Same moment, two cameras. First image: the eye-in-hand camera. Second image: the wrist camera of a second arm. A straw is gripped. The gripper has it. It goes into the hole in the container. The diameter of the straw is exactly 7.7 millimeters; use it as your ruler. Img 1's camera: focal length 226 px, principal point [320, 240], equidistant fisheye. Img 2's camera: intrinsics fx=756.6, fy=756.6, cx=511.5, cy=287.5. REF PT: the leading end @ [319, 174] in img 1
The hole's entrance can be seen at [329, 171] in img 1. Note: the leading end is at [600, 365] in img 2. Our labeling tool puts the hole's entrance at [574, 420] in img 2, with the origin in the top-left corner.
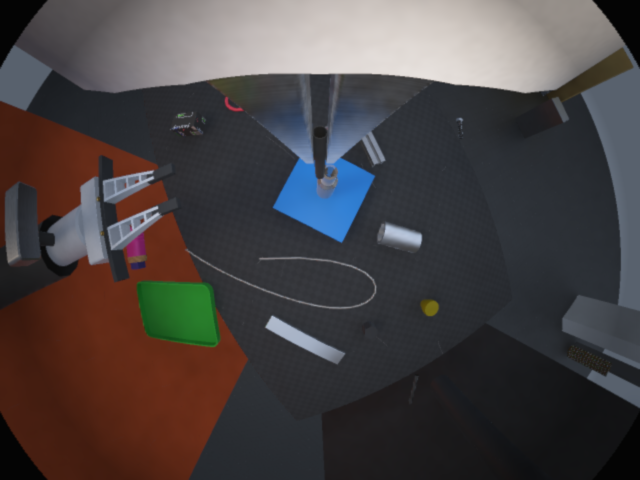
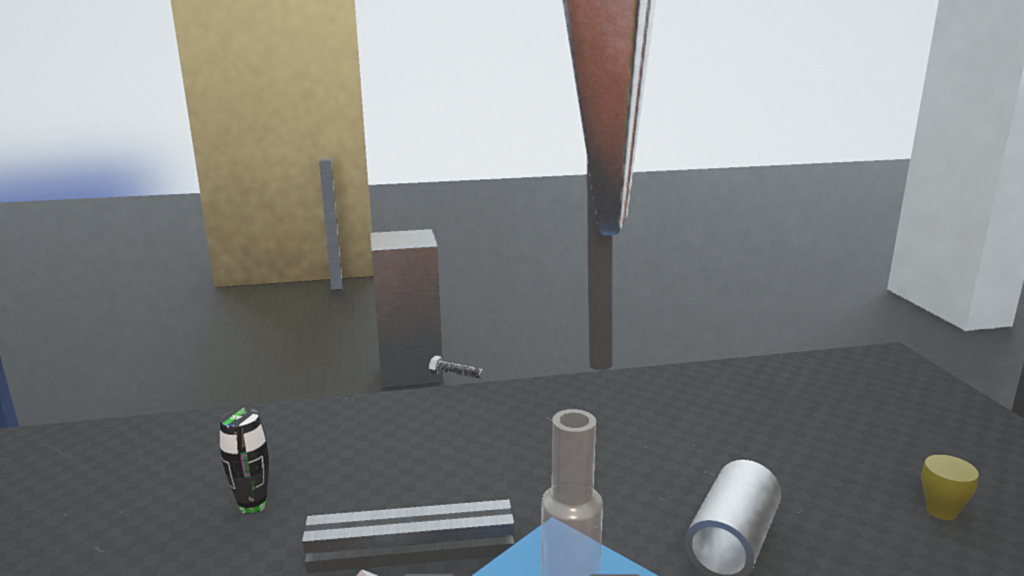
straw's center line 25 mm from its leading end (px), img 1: [319, 165]
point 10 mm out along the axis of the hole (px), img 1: [330, 169]
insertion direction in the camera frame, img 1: [-0.03, -0.04, 1.00]
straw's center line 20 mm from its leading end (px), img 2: [600, 309]
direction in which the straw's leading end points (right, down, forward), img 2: [0.05, 0.93, 0.36]
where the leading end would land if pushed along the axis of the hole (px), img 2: [597, 438]
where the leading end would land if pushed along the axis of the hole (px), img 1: [319, 182]
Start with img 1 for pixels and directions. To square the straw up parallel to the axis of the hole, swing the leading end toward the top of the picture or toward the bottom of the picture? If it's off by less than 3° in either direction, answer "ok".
ok
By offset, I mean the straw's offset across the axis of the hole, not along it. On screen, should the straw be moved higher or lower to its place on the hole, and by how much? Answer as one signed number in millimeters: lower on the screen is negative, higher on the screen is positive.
+10.3 mm
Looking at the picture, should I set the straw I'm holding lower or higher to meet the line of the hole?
higher
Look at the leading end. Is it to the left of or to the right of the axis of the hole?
left
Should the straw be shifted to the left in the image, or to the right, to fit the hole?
It should be shifted to the right.
